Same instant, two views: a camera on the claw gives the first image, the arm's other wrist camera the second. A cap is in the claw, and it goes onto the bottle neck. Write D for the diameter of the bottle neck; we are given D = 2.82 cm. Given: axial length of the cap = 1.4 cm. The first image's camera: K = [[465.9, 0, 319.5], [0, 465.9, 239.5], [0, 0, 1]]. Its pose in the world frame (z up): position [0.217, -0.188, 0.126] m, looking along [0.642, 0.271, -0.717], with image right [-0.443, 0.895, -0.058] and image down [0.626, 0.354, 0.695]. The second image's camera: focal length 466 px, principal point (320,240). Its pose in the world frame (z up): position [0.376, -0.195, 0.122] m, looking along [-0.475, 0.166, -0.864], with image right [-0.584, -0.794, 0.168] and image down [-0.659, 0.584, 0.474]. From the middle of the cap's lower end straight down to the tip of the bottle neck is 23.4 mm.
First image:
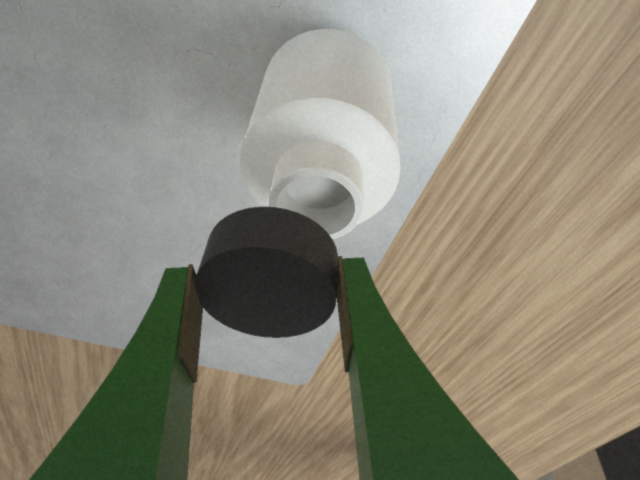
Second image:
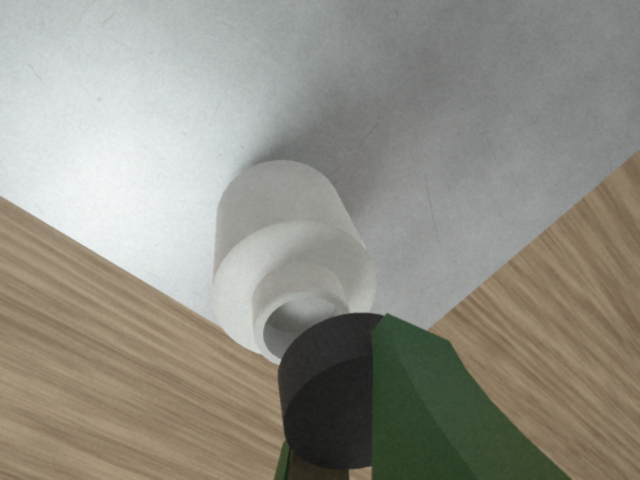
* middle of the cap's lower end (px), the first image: (273,255)
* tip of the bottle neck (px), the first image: (316,207)
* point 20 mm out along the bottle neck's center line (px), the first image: (311,256)
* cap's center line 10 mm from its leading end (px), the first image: (267,285)
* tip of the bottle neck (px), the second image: (304,331)
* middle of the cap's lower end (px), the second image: (349,369)
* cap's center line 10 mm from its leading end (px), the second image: (359,403)
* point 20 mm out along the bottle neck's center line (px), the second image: (316,384)
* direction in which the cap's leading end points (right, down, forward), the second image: [-0.17, -0.47, 0.86]
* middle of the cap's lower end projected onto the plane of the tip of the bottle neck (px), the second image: (330,308)
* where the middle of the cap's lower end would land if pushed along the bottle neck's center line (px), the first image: (283,198)
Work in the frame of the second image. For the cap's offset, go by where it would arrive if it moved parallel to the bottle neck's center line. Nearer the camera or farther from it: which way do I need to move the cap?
Farther from it.
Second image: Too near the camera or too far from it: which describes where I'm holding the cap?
Too near the camera.
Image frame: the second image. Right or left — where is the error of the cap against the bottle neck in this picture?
Right
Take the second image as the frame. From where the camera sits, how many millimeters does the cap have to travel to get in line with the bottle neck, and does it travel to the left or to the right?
8.5 mm, to the left
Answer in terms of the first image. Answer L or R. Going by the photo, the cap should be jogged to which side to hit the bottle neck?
R
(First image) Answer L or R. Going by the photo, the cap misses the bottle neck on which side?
L
